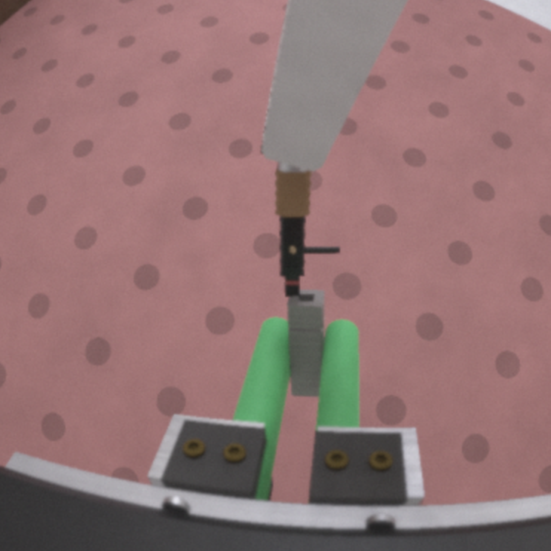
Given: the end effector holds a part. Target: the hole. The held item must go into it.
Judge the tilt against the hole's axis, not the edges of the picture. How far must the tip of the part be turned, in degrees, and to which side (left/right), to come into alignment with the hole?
2 degrees, right
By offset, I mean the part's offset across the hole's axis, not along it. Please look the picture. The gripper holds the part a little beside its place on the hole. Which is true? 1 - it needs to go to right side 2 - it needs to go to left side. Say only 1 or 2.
1
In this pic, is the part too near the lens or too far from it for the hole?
Too far
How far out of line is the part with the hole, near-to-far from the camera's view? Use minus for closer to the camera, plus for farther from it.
+2.1 mm
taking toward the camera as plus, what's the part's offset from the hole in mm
-2.1 mm
